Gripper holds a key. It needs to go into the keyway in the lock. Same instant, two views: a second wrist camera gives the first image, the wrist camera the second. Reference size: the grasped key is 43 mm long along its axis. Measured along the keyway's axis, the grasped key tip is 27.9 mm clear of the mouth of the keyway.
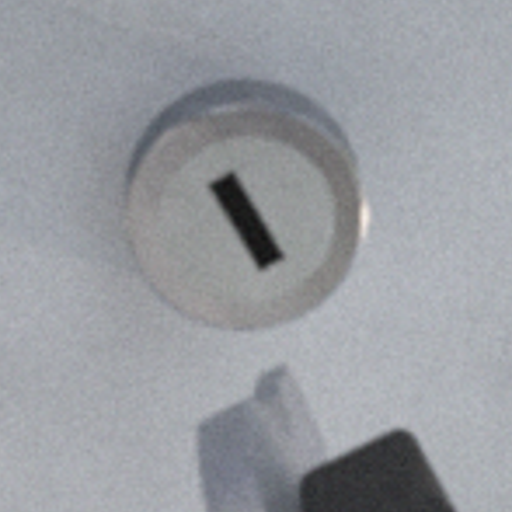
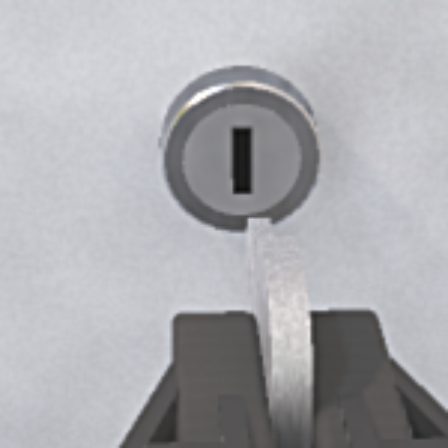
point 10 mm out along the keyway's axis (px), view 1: (253, 267)
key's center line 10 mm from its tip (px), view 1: (291, 448)
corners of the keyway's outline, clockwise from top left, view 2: (231, 127), (251, 126), (252, 193), (232, 194)
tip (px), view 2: (256, 244)
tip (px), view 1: (280, 382)
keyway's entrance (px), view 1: (246, 221)
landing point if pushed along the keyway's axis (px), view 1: (257, 238)
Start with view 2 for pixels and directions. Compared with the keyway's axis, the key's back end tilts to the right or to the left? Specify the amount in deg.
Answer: 0.0°
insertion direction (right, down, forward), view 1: [-0.03, -0.48, 0.88]
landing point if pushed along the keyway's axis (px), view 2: (241, 147)
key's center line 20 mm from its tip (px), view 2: (270, 331)
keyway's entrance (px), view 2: (241, 160)
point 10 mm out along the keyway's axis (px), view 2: (246, 192)
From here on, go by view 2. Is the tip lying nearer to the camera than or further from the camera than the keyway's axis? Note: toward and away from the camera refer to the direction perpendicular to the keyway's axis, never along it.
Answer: nearer
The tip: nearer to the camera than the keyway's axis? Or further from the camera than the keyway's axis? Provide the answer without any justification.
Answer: nearer
